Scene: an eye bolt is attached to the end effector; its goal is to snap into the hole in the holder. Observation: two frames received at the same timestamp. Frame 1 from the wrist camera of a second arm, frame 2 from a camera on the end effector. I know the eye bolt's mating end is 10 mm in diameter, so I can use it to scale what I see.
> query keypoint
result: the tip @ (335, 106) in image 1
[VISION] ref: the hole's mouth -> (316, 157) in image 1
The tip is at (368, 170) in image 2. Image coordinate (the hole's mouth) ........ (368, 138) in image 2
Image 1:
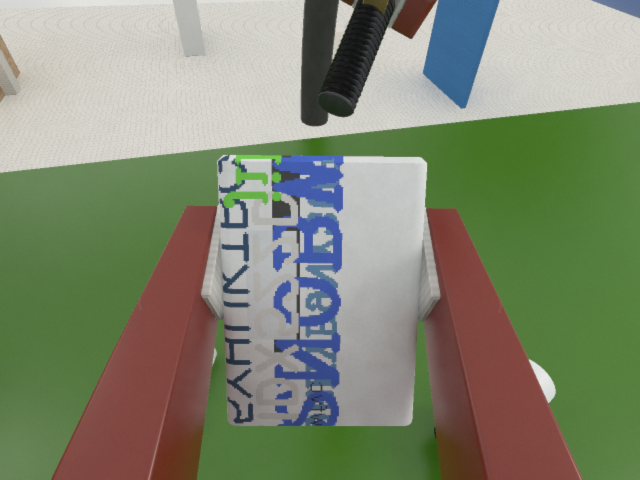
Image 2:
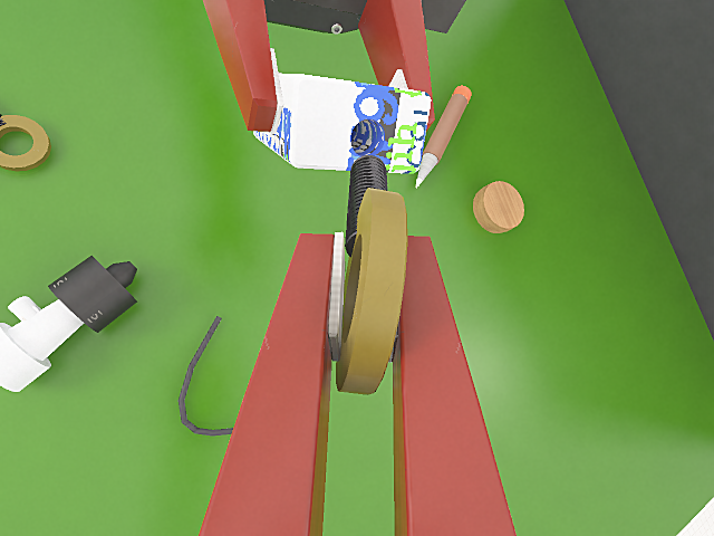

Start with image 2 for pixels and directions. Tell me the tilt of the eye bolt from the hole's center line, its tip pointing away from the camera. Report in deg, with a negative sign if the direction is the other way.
15

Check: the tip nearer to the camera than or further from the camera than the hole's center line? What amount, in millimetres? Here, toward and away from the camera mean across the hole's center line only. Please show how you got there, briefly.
Image 2: tip at (368, 170), hole at (368, 138)
Image 1: tip at (335, 106), hole at (316, 157)
Let g be the gap along the axis, d the offset away from image 2's camera, and s the offset downward in image 2
s ≈ 8.1 mm
In image 2 it looks 2.8 mm out along the axis: 0.42 g + 0.91 d - 0.07 s = 2.8
In image 1 it looks 12.6 mm out along the axis: 1.0 g - 0.01 d - 0.03 s = 12.6
Solving: g = 12.8 mm, d = -2.2 mm
Final answer: 2.2 mm nearer

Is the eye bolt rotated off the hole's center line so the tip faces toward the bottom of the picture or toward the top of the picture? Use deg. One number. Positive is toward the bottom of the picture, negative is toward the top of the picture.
-26
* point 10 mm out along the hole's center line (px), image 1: (316, 113)
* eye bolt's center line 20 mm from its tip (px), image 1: (361, 40)
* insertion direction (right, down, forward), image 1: [-0.01, 0.98, 0.18]
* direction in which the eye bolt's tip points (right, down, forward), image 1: [-0.35, 0.92, -0.19]
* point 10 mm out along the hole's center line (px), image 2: (382, 143)
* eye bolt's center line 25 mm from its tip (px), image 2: (367, 226)
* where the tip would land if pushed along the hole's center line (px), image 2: (351, 161)
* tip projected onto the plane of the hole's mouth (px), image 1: (334, 159)

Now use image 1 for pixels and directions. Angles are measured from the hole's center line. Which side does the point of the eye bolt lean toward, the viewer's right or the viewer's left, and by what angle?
The viewer's left, 20°

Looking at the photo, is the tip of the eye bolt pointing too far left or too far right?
It's pointing too far left.
